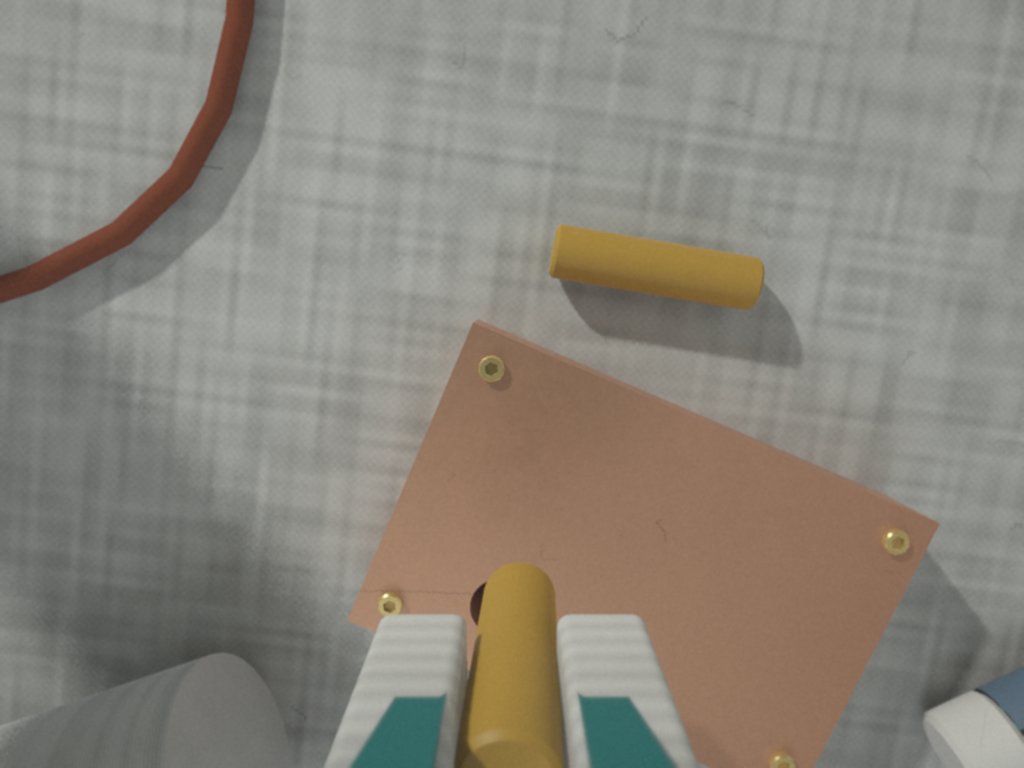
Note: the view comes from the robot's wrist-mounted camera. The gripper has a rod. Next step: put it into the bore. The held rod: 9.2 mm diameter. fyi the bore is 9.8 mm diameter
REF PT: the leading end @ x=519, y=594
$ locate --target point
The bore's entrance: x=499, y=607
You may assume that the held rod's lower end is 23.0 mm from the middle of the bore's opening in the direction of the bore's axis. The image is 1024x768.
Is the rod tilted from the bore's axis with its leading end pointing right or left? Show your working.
Leading end at x=519, y=594
30 mm back along its center line: x=509, y=741
If it were straight, that would be at x=524, y=736
The difference has a component of 14.0 px left
At about 11.4 px/mm, that's 14.0 / 11.4 = 1.2 mm
Its back end leans asin(1.2 / 30) = 2° that way, so its leading end points right
Final answer: right
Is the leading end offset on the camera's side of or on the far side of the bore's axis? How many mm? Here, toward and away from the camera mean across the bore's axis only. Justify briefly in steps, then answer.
Leading end at x=519, y=594, bore at x=499, y=607
Gap along the axis ≈ 23.0 mm
Pushed straight in, it lands at x=518, y=535
Its miss has a component of 71.6 px towards the camera
Scale that way ≈ 5.9 px/mm
Offset = 71.6 / 5.9 = 12.1 mm
Final answer: camera's side, 12.1 mm
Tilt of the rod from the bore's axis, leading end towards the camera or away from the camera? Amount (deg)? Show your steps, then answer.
Leading end at x=519, y=594
30 mm back along its center line: x=509, y=741
If it were straight, that would be at x=524, y=736
The difference has a component of 6.1 px away from the camera
At about 10.65 px/mm, that's 6.1 / 10.65 = 0.6 mm
Its back end leans asin(0.6 / 30) = 1° that way, so its leading end points towards the camera
Final answer: towards, 1°
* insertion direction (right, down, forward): [0.00, -0.12, 0.99]
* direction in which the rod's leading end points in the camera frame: [0.04, -0.14, 0.99]
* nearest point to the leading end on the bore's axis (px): x=496, y=682
